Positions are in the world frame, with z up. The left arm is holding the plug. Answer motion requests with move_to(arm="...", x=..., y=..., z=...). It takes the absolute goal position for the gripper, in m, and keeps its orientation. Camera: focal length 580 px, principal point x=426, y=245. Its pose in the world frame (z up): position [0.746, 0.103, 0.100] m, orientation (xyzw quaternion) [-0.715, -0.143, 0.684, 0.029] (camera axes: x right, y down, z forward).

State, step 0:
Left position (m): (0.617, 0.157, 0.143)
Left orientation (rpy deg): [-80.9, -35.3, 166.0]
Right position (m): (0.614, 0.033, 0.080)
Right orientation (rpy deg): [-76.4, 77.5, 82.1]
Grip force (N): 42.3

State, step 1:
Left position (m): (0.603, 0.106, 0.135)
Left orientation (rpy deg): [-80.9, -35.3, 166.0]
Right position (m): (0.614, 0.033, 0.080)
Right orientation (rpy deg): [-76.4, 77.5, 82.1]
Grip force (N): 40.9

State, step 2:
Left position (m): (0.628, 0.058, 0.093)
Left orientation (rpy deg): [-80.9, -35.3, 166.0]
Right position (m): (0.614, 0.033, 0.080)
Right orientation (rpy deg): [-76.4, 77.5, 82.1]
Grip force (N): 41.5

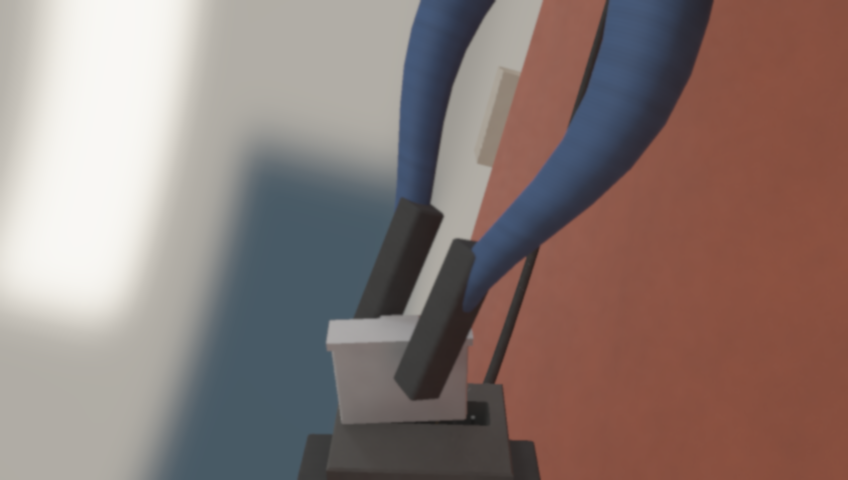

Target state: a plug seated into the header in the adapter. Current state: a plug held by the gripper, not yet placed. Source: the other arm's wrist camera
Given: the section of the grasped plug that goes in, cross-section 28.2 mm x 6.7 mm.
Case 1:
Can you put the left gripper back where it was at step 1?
move_to(arm="left", x=0.603, y=0.106, z=0.135)
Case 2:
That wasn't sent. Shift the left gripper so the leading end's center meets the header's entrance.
move_to(arm="left", x=0.627, y=0.059, z=0.087)
